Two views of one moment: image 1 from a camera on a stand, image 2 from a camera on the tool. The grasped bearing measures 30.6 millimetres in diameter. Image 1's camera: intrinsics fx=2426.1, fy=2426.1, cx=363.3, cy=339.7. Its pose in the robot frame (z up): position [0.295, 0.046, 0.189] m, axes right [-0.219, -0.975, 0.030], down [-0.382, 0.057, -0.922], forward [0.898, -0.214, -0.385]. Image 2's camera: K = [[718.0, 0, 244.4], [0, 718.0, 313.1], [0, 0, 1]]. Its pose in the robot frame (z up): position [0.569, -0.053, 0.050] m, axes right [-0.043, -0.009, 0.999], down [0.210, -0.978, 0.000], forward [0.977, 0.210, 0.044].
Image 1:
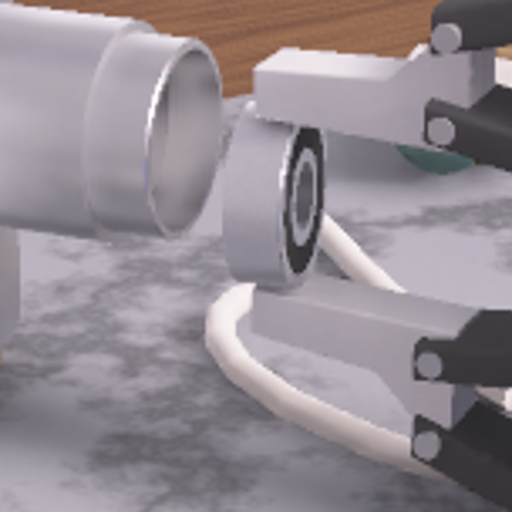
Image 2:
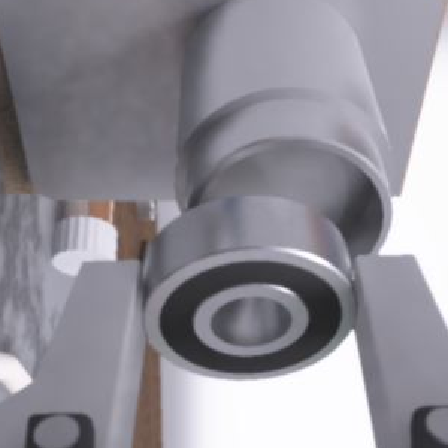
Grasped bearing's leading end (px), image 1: [248, 192]
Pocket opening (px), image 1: [186, 140]
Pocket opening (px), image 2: [288, 227]
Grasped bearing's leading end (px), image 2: [247, 271]
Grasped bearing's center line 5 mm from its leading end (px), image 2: [249, 297]
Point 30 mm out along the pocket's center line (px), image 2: [304, 370]
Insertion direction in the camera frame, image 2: [-0.03, -0.72, 0.69]
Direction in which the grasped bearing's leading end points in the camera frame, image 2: [-0.06, -0.78, 0.62]
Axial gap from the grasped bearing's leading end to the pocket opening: 11.6 mm
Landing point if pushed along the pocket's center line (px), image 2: [244, 222]
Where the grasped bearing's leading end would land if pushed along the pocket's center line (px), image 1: [184, 182]
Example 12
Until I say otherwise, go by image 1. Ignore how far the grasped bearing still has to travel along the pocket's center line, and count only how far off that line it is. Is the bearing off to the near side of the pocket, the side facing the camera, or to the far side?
far
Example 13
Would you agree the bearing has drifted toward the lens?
No
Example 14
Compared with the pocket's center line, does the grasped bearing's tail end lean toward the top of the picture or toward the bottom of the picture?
Up
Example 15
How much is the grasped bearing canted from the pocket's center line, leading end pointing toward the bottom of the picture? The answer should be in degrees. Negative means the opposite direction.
3.2
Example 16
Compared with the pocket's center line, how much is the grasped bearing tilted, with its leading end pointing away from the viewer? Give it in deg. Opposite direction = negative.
-4.1
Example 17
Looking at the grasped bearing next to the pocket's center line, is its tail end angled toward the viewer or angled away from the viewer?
Away
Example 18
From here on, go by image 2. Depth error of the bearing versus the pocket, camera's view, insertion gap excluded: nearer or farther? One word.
nearer
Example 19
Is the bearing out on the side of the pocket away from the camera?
No
